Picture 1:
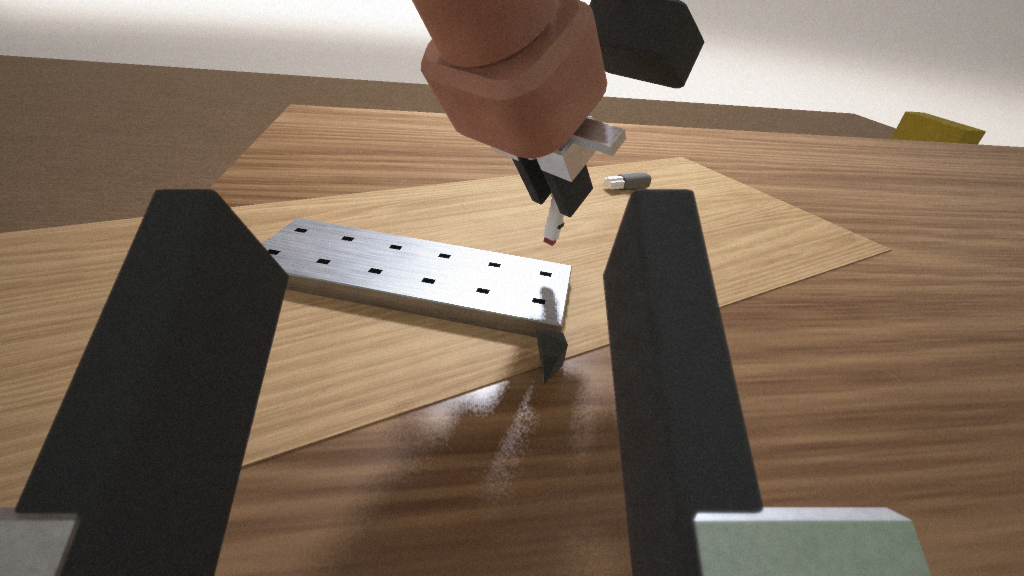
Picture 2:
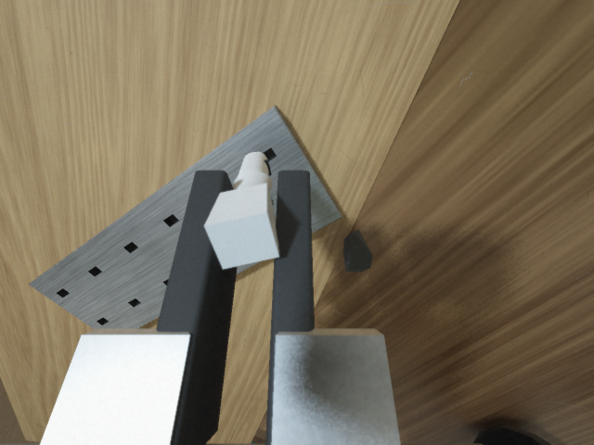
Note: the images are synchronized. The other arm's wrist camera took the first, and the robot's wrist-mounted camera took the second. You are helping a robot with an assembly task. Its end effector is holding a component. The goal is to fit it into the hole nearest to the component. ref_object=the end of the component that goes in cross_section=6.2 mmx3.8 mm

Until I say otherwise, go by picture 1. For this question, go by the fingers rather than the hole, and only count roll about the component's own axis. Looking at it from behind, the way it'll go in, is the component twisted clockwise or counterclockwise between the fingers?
counterclockwise
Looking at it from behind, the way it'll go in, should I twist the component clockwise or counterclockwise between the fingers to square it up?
clockwise
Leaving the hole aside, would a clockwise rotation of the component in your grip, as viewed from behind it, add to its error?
No
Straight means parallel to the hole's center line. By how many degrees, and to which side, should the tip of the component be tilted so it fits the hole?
4° to the right
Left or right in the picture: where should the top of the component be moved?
Left
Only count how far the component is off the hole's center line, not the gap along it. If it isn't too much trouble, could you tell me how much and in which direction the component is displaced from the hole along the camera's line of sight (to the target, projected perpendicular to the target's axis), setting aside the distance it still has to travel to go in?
2.7 mm away from the camera
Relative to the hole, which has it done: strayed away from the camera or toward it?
away
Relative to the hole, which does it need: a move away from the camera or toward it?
toward
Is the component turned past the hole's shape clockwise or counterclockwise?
clockwise
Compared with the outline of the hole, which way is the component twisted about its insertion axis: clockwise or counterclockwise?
It's twisted clockwise.
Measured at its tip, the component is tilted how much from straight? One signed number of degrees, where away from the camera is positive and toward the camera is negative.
+5°
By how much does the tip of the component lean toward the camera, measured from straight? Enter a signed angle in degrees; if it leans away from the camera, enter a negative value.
-5°
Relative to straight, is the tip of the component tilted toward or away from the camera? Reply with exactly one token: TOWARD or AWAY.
AWAY
